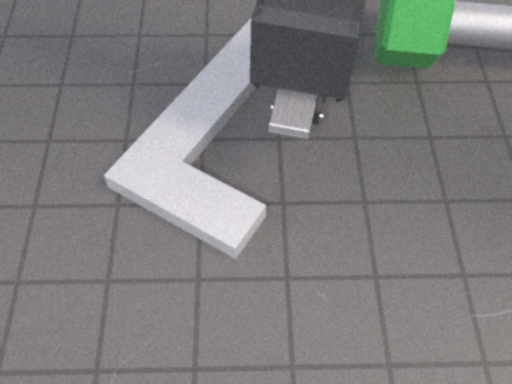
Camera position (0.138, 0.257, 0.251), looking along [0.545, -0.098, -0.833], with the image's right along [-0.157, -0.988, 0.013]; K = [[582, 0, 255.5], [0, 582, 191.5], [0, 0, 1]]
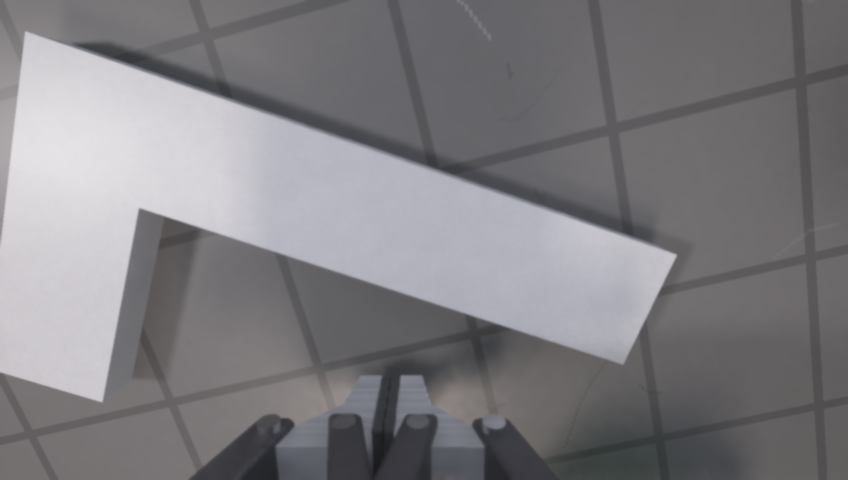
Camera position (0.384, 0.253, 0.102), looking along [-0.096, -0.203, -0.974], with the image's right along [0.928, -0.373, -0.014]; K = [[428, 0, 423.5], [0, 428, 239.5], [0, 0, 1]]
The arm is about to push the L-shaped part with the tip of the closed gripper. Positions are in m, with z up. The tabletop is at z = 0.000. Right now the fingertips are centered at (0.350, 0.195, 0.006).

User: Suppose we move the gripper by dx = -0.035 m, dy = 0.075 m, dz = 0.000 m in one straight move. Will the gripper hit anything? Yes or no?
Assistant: Yes
